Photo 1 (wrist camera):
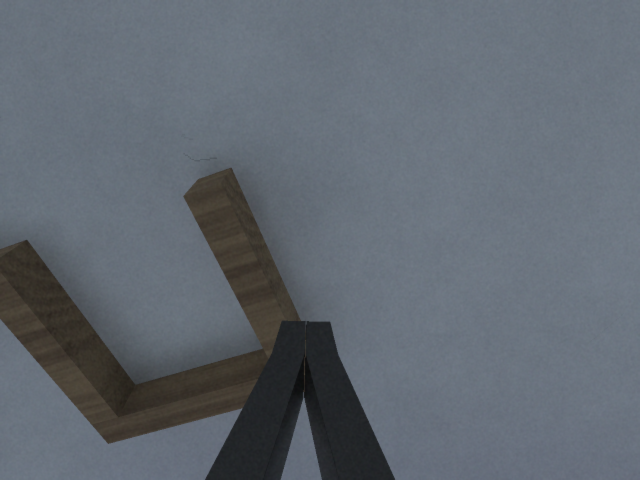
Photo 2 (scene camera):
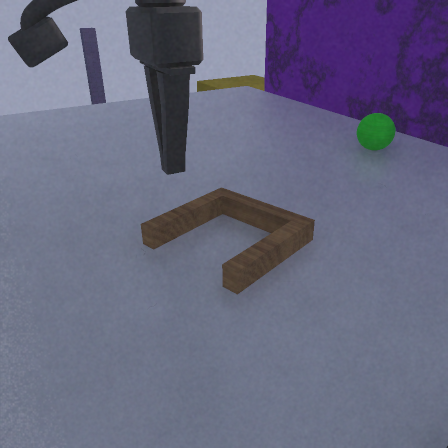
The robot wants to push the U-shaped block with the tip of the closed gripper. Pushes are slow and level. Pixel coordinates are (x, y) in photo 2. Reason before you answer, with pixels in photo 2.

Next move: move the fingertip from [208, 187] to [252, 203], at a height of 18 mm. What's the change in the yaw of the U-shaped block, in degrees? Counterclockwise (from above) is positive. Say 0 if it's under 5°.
Center of mass: [237, 226]
Looking along the push, its line passes 42 mm left of the center of mass.
Pushing on the left turns it clockwise.
Answer: -22
